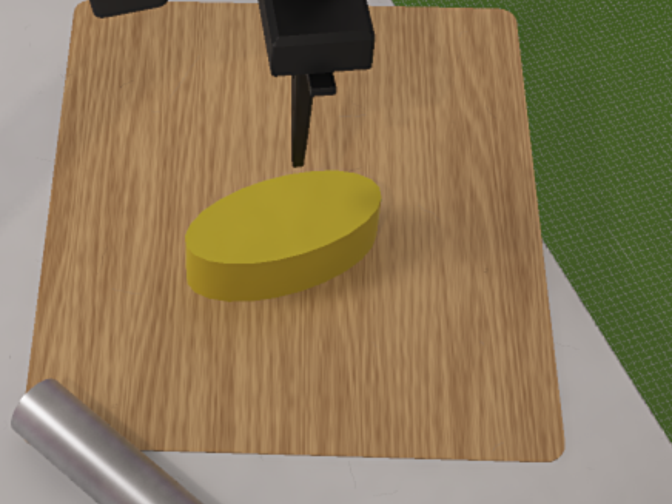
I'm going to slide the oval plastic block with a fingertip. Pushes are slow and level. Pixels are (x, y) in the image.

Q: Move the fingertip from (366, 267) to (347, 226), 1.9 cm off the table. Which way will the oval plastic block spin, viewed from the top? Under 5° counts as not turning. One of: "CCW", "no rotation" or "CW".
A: CCW
